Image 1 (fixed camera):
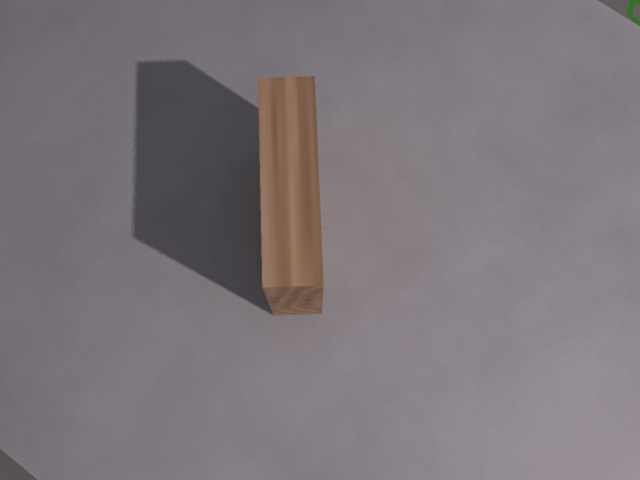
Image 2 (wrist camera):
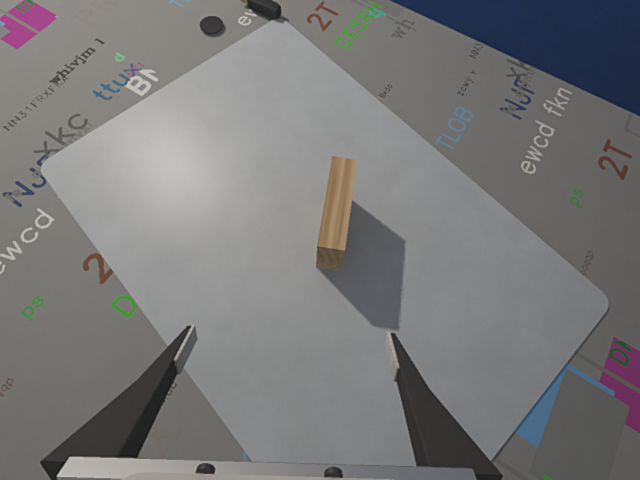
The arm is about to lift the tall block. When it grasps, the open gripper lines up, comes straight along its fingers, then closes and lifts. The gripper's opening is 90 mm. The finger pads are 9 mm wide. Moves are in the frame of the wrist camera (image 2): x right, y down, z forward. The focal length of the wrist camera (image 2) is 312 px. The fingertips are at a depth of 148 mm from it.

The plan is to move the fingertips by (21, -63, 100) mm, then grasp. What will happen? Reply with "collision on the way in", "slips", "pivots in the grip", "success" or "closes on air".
success

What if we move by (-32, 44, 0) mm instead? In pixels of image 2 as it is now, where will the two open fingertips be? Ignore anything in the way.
(128, 423) and (318, 429)

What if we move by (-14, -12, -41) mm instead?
(108, 331) and (370, 340)

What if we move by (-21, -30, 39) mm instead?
(187, 262) and (337, 268)

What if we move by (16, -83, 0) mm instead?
(230, 156) and (419, 164)

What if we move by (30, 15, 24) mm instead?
(268, 346) and (431, 352)

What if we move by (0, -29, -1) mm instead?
(196, 270) and (386, 277)

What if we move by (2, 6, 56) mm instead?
(233, 315) and (371, 320)

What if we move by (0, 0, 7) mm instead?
(202, 327) and (382, 333)
